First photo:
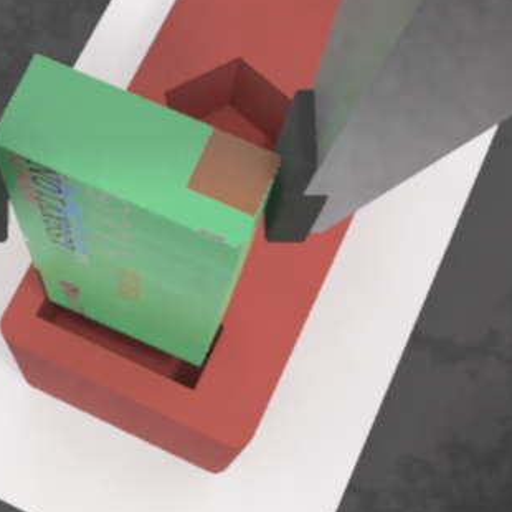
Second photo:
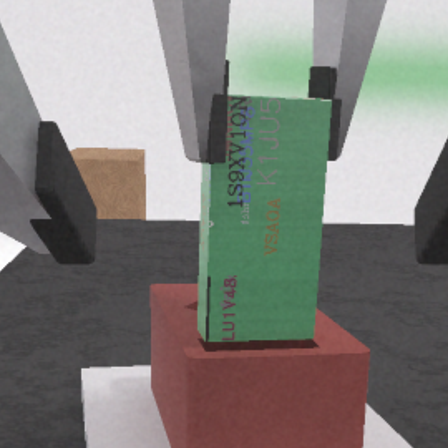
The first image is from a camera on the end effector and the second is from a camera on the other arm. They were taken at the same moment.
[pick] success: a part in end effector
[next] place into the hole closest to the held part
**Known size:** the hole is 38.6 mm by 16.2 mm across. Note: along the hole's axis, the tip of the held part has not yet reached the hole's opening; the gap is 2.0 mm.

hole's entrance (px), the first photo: (130, 321)
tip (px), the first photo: (136, 302)
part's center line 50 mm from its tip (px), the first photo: (136, 219)
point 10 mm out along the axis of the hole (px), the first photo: (130, 307)
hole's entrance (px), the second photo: (258, 342)
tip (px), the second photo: (255, 334)
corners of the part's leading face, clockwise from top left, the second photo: (197, 329), (300, 326), (313, 339), (205, 342)
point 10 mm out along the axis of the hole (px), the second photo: (259, 313)
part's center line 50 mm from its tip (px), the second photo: (262, 183)
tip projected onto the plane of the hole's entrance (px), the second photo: (254, 340)
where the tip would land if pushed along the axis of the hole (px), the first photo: (136, 305)
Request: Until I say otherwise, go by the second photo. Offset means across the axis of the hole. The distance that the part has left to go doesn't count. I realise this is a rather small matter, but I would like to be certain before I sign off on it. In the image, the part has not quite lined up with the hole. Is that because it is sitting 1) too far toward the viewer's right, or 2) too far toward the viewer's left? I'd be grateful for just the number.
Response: 2
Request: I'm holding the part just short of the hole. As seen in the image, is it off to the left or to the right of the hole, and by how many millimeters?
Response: To the left, 1.3 mm
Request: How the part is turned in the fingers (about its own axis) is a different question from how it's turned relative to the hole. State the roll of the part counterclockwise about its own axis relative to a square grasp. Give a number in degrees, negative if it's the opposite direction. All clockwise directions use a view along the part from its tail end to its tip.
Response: -24.6
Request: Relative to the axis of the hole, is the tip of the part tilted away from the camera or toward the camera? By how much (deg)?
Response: away, 2.0 degrees
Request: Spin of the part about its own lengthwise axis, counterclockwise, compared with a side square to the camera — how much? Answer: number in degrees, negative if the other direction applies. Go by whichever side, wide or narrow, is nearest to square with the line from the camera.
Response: 15.1
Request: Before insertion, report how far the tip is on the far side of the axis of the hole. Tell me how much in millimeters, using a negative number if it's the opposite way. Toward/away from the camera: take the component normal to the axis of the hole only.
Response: 3.6
